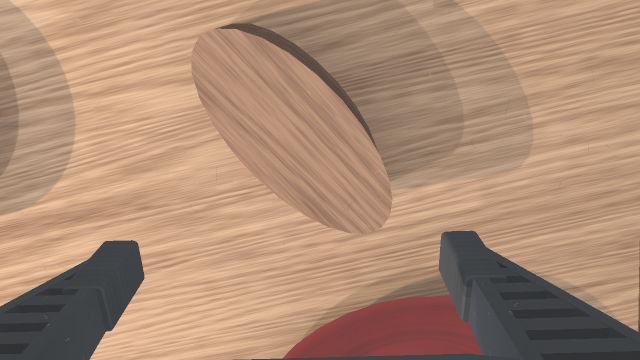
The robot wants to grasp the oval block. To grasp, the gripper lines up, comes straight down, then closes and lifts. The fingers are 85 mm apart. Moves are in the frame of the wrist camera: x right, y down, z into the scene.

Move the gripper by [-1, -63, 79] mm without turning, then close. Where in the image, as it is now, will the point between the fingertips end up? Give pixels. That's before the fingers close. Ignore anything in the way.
[300, 90]

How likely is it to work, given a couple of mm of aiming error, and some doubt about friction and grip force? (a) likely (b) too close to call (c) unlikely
b

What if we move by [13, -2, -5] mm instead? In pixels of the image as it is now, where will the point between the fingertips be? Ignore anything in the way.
[335, 251]

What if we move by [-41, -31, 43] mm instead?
[189, 156]

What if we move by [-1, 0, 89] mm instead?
[300, 225]

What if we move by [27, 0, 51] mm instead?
[366, 234]
